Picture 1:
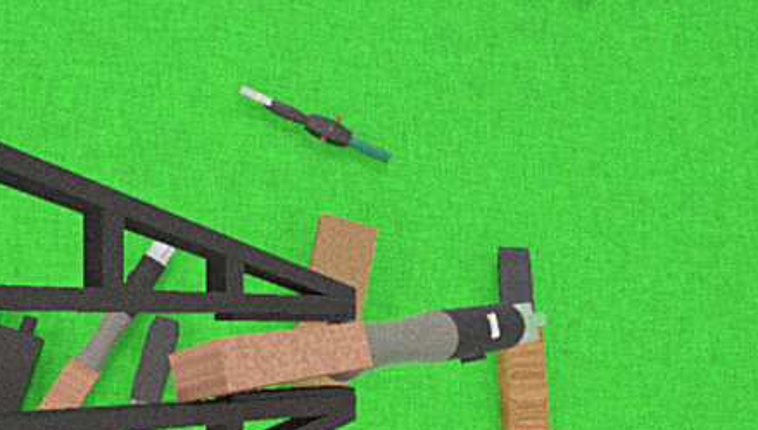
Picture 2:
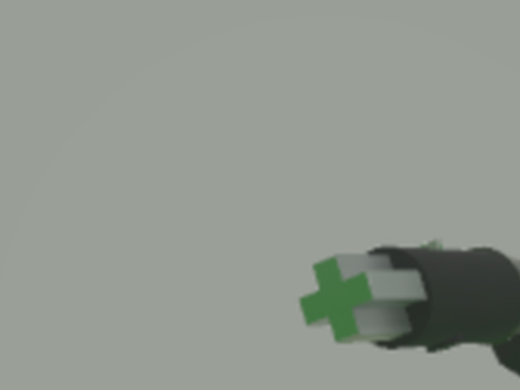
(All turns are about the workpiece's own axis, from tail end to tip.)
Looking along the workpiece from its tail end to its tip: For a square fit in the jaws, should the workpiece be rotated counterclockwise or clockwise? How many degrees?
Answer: Clockwise, 12.0 degrees

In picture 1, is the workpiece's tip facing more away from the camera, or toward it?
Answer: Away

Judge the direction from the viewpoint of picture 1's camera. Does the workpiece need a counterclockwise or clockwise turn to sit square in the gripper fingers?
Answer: Clockwise
